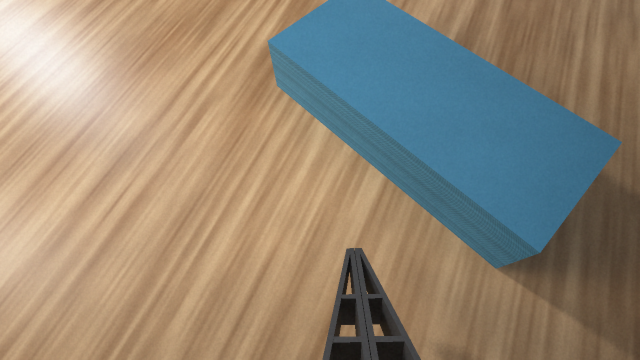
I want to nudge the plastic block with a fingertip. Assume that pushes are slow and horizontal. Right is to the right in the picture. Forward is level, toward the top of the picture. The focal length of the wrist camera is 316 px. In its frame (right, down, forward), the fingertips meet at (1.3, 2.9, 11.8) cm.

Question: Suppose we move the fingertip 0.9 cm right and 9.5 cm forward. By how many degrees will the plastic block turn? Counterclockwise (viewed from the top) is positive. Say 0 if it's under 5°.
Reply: -23
